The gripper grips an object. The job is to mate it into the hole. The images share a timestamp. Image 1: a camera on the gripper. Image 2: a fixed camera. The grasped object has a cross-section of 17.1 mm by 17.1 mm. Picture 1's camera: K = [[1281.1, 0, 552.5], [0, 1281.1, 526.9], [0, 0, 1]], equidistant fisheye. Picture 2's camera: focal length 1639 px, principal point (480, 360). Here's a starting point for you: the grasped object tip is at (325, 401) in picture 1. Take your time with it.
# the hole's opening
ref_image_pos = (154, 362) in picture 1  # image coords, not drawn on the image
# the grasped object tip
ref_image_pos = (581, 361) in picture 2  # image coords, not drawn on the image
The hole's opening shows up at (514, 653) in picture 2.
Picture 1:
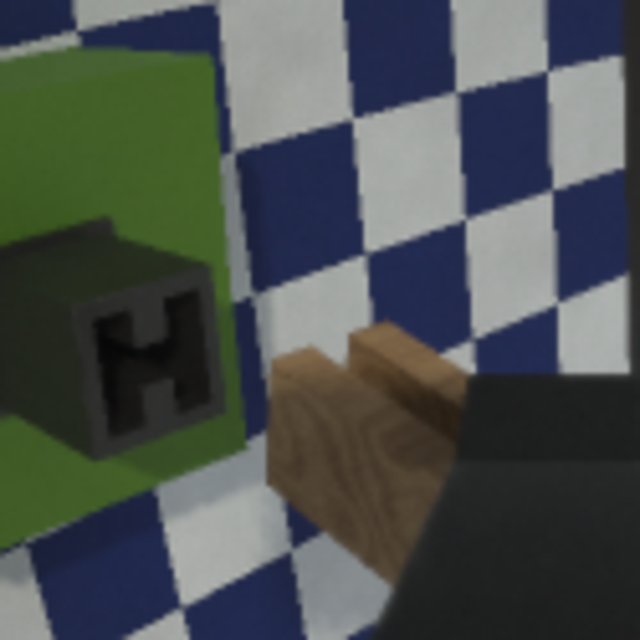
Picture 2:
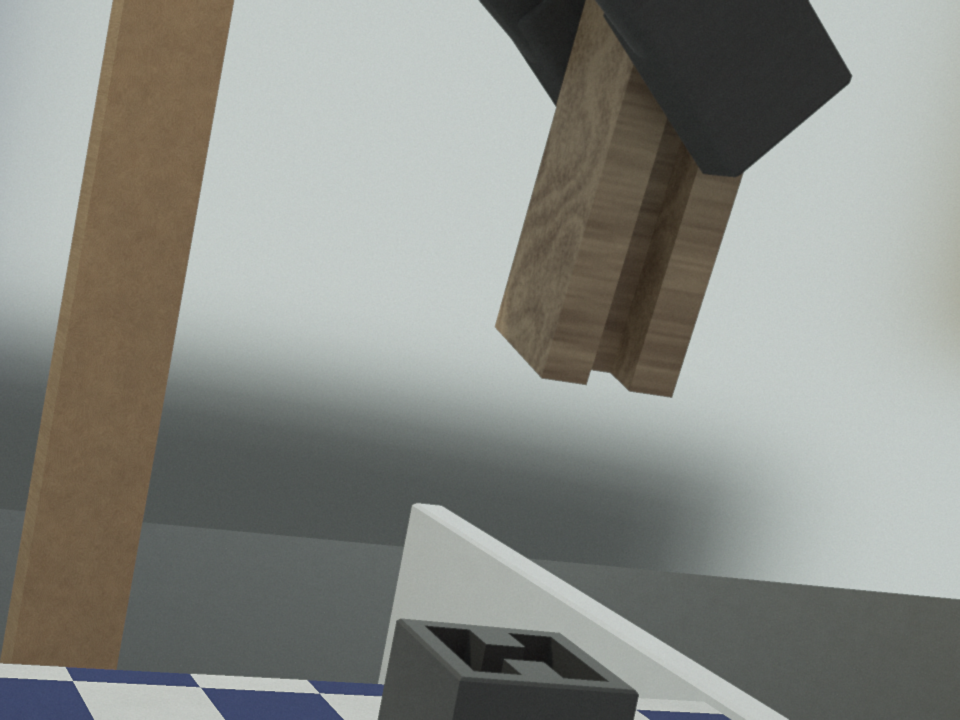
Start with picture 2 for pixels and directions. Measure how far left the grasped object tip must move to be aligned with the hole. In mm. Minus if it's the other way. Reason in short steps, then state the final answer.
Leading end at (581, 361), hole at (514, 653)
Gap along the axis ≈ 35.7 mm
Pushed straight in, it lands at (524, 647)
Its miss has a component of 8.6 px right
Scale that way ≈ 8.25 px/mm
Offset = 8.6 / 8.25 = 1.0 mm
So: 1.0
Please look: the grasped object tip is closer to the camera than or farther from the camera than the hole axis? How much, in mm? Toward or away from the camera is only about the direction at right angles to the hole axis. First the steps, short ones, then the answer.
Picture 2: leading end at (581, 361), hole at (514, 653)
Picture 1: leading end at (325, 401), hole at (154, 362)
Let g be the gap along the axis, d the offset away from picture 2's camera, and s the offset to the right in picture 2
s ≈ 1.0 mm
In picture 2 it looks 35.5 mm out along the axis: 0.97 g + 0.25 d = 35.5
In picture 1 it looks -3.8 mm across the axis (down is positive): -0.98 d - 0.18 s = -3.8
Solving: g = 35.6 mm, d = 3.7 mm
So: Farther, 3.7 mm
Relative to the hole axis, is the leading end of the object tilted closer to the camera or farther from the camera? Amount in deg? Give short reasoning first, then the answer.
If it were straight, the object would be seen about 86° from end-on
It's seen about 74° from end-on
Its rear end leans 86 - 74 = 12° closer to the camera, so its leading end points farther from the camera
So: Farther, 12°
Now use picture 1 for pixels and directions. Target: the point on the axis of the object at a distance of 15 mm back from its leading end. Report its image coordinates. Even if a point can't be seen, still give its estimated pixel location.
(408, 461)
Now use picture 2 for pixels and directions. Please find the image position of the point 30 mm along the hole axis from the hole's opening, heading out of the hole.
(562, 409)
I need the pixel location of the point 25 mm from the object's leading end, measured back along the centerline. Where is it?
(640, 163)
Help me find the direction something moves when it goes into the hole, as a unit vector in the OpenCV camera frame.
[-0.19, 0.98, 0.09]
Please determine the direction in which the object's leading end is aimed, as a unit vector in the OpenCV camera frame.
[-0.26, 0.92, 0.29]
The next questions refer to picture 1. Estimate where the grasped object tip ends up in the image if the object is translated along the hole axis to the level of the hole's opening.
(167, 338)
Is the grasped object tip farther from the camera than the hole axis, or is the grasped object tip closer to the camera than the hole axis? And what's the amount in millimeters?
Farther, 0.4 mm
